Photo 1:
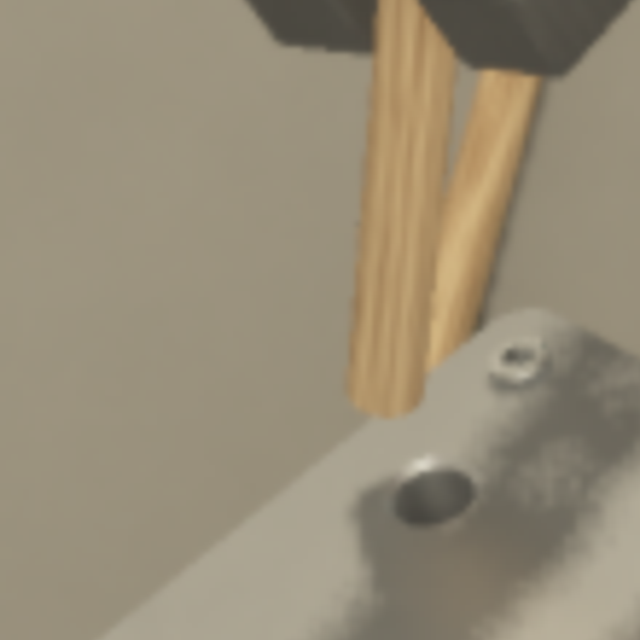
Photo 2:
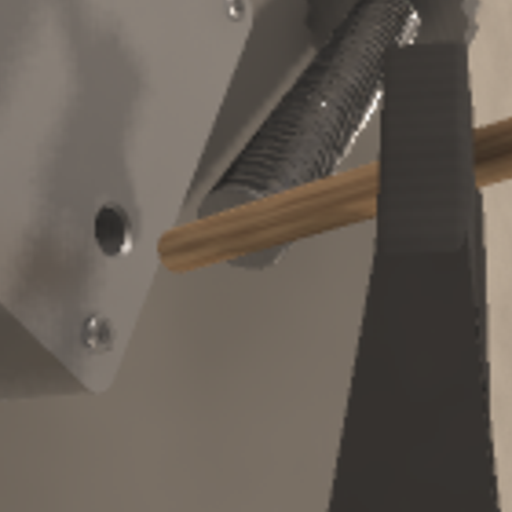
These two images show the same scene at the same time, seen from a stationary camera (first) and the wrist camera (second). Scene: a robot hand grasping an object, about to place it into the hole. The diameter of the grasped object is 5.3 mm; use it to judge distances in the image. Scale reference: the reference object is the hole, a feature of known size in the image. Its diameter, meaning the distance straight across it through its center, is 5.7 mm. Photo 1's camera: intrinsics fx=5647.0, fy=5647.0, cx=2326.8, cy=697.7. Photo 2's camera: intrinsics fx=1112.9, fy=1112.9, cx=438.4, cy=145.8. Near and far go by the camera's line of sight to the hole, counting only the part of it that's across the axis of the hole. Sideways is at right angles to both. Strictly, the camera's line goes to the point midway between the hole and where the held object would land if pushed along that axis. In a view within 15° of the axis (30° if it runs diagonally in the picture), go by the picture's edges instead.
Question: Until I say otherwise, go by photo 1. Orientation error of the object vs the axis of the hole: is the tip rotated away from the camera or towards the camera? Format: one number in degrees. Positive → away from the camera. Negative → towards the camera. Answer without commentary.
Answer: 11
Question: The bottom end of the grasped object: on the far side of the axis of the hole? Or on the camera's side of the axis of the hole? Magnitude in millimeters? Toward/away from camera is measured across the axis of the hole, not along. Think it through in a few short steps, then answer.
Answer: Photo 1: tip at (385, 389), hole at (431, 490)
Photo 2: tip at (176, 250), hole at (114, 231)
Let g be the gap along the axis, d the offset away from photo 1's camera, and s the offset to the right in photo 1
s ≈ -0.4 mm
In photo 1 it looks 7.8 mm out along the axis: 0.74 g + 0.68 d = 7.8
In photo 2 it looks 3.4 mm across the axis (down is positive): 0.97 d + 0.26 s = 3.4
Solving: g = 7.2 mm, d = 3.6 mm
=> far side, 3.6 mm
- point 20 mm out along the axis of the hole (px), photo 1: (354, 288)
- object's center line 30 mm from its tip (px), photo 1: (411, 100)
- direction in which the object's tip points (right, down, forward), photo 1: [-0.31, 0.60, 0.74]
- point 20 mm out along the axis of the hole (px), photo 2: (262, 208)
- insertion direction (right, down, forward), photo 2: [-0.93, 0.15, 0.35]
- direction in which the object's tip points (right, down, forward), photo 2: [-0.75, 0.24, 0.61]
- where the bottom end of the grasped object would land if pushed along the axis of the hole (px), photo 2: (125, 258)
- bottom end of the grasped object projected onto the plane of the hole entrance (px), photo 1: (412, 460)
